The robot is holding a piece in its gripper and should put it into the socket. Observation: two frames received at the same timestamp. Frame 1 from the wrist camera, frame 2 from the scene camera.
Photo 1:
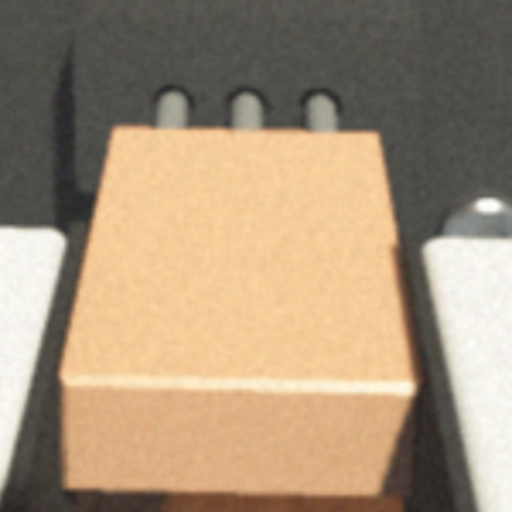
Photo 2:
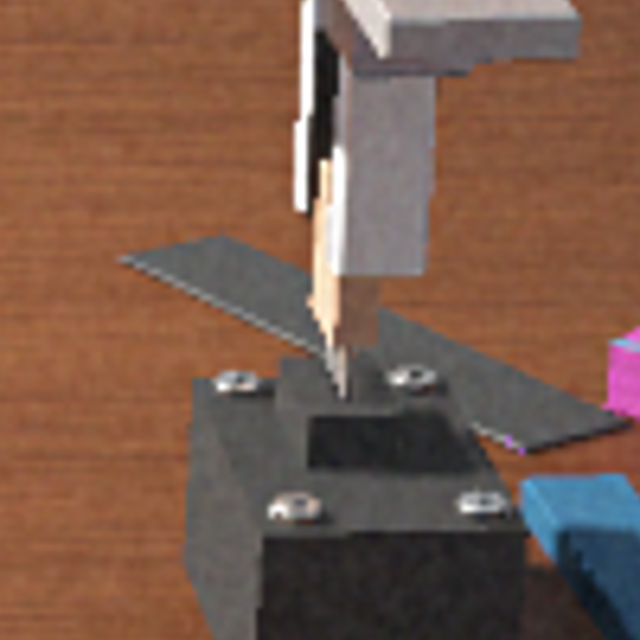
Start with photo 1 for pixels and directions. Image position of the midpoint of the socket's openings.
(246, 108)
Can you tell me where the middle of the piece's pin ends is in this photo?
(246, 107)
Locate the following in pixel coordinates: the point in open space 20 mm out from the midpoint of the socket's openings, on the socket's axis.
(242, 297)
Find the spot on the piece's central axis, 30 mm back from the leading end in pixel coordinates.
(239, 441)
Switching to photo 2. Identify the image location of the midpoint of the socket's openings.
(340, 384)
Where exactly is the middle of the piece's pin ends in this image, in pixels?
(339, 383)
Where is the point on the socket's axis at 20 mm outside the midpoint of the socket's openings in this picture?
(349, 247)
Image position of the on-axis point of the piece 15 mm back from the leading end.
(346, 280)
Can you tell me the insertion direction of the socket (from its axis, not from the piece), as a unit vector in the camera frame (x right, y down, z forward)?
[0.00, 0.89, 0.45]
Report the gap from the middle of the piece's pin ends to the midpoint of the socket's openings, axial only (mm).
0.2 mm
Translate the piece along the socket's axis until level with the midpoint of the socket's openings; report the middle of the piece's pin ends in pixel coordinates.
(339, 384)
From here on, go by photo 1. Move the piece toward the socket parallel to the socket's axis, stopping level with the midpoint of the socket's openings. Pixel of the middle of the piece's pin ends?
(246, 106)
